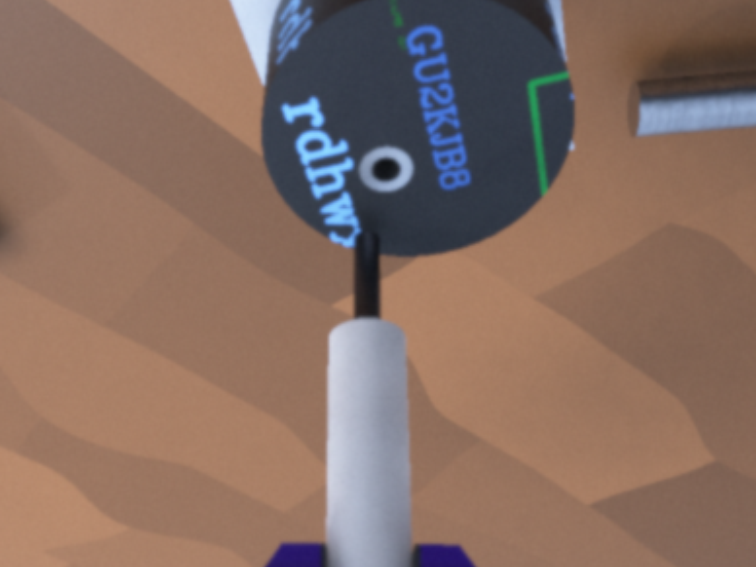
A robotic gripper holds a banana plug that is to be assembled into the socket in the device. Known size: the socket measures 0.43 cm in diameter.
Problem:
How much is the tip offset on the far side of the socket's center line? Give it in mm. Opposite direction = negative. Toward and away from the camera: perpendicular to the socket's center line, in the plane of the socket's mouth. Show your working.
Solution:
Tip at (366, 235), socket at (386, 169)
Gap along the axis ≈ 1.7 mm
Pushed straight in, it lands at (366, 228)
Its miss has a component of 57.5 px farther from the camera
Scale that way ≈ 5.45 px/mm
Offset = 57.5 / 5.45 = 10.6 mm
So: 10.6
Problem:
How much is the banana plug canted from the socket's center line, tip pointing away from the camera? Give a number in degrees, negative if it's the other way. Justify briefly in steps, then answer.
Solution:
If it were straight, the banana plug would be seen about 41° from end-on
It's seen about 52° from end-on
Its tail end leans 52 - 41 = 11° farther from the camera, so its tip points closer to the camera
So: -11
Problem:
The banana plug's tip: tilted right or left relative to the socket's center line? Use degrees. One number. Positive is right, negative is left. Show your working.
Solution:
Tip at (366, 235)
30 mm back along its center line: (368, 415)
If it were straight, that would be at (370, 391)
The difference has a component of 3.4 px left
At about 7.56 px/mm, that's 3.4 / 7.56 = 0.4 mm
Its tail end leans asin(0.4 / 30) = 1° that way, so its tip points right
So: 1
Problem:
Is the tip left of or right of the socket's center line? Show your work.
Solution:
Tip at (366, 235), socket at (386, 169)
Gap along the axis ≈ 1.7 mm
Pushed straight in, it lands at (366, 228)
Its miss has a component of 21.7 px left
Scale that way ≈ 6.86 px/mm
Offset = 21.7 / 6.86 = 3.2 mm
So: left
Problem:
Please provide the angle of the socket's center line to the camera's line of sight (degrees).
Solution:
37 degrees
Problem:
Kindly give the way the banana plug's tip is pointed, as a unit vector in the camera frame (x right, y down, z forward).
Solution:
[0.01, -0.90, 0.44]
